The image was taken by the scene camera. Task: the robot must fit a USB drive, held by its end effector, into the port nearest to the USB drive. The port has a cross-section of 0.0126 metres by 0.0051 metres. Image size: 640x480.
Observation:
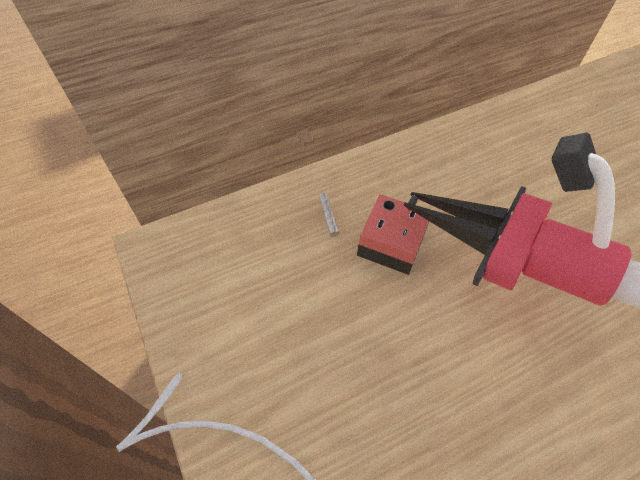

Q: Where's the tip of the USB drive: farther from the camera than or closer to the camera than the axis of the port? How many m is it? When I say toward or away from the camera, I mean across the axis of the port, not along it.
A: 0.0003 m farther

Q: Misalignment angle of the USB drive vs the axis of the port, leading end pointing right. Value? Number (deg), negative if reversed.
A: 3.2

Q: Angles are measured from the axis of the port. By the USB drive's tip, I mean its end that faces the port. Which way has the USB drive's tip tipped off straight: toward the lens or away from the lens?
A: Away from the lens, by 22.3°.

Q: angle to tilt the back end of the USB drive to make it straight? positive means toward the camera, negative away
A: -22.3°

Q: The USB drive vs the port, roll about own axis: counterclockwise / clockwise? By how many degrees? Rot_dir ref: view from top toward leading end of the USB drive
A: Unclear from this view: probably between 28.0 degrees clockwise and 2.0 degrees counterclockwise. I'd look again from closer, or from another side.

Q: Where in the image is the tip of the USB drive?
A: x=411, y=207

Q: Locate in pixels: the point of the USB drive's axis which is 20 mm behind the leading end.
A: x=412, y=202

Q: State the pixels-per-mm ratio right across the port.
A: 0.8

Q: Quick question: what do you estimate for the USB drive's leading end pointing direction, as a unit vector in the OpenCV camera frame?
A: [0.17, 0.22, 0.96]

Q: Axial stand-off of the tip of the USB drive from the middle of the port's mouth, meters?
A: 0.0100 m

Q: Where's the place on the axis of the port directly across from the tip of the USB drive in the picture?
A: x=414, y=208

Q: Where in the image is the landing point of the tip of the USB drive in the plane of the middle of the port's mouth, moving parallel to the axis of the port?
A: x=410, y=212
